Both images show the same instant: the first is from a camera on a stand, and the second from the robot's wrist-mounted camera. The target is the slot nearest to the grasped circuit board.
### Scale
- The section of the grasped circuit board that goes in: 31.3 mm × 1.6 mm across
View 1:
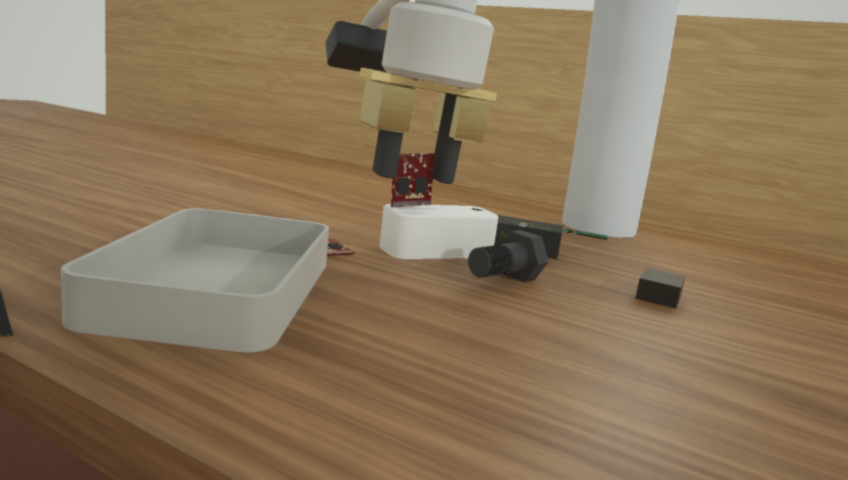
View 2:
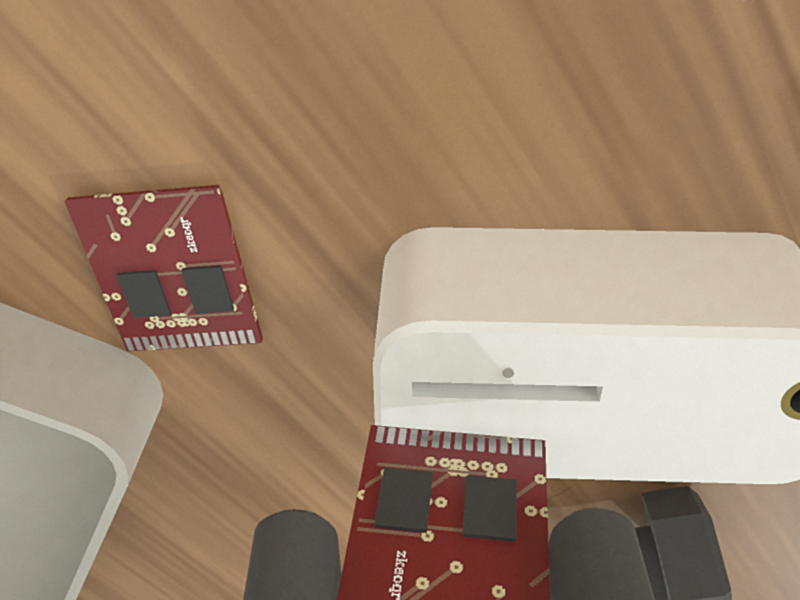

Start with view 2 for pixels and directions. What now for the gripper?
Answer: Swing the grasped circuit board's back end 5 deg right and 4 deg to the near side, pivoting on its leading end. Move the grasped circuit board 9.2 mm right and 6.9 mm to the near side. Then push it straight in.
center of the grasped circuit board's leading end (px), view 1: (410,206)
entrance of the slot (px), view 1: (416,208)
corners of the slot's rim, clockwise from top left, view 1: (394,207), (434,208), (437,209), (396,208)
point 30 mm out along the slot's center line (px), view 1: (421,168)
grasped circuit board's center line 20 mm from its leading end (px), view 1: (412,179)
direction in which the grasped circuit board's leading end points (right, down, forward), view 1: [-0.08, 0.94, 0.34]
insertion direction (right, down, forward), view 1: [-0.12, 0.96, 0.24]
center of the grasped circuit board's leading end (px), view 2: (457,434)
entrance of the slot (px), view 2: (506,391)
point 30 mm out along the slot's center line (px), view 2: (521,533)
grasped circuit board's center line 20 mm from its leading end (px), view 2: (448,531)
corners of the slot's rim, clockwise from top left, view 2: (411,381), (603,386), (599,401), (411,397)
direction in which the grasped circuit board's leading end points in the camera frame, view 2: [0.12, -0.64, 0.76]
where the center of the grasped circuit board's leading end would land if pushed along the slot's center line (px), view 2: (456,422)
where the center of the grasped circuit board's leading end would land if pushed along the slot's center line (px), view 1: (410,210)
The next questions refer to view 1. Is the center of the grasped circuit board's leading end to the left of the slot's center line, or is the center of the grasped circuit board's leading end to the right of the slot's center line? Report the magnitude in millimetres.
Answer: left, 4.1 mm
